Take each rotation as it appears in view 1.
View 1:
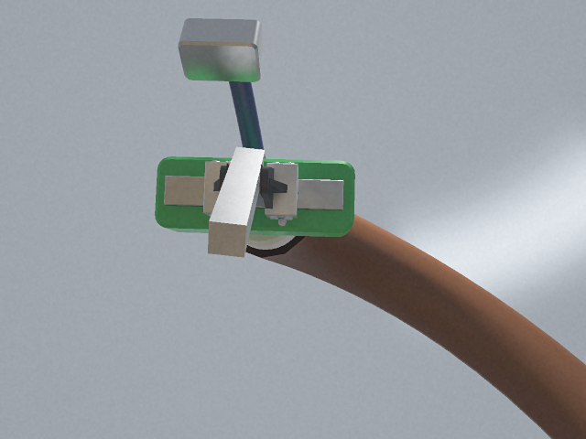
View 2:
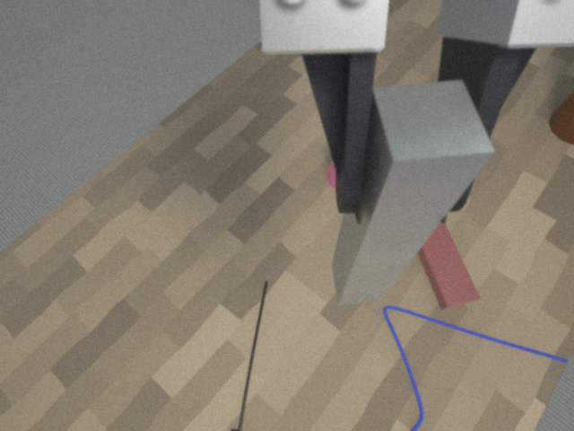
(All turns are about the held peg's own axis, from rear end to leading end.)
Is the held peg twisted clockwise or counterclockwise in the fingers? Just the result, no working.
clockwise
